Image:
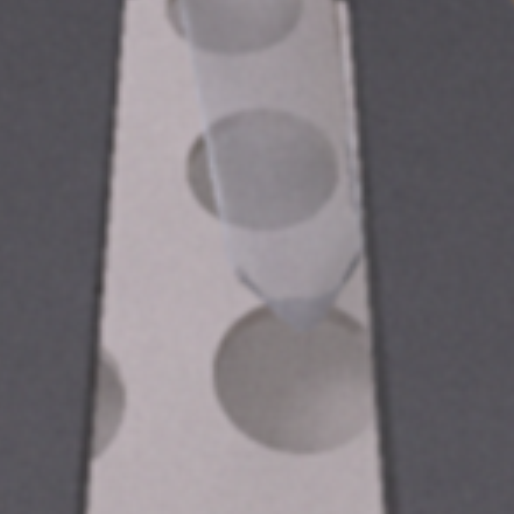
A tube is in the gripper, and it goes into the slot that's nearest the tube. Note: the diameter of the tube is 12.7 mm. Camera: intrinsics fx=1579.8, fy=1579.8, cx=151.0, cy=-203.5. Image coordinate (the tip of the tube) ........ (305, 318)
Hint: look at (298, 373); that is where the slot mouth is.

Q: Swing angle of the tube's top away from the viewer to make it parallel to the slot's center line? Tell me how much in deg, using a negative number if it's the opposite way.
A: -1.6

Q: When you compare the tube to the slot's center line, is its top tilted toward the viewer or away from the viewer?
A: away

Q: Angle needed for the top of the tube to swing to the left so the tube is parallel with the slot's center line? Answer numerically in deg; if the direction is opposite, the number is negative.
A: -5.4

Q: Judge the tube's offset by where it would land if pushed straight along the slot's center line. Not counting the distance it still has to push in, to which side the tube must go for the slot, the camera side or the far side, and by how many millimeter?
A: To the camera side, 5 mm.

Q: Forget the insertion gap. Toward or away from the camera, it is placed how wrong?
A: Too far away from the camera

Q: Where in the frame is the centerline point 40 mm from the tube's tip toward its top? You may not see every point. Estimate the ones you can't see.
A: (261, 19)

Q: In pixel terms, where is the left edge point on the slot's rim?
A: (212, 369)

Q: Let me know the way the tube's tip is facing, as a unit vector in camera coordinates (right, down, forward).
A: [0.15, 0.80, 0.58]

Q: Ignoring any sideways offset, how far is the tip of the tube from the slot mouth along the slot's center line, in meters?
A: 0.001 m

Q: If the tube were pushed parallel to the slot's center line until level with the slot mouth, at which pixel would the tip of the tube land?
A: (305, 325)
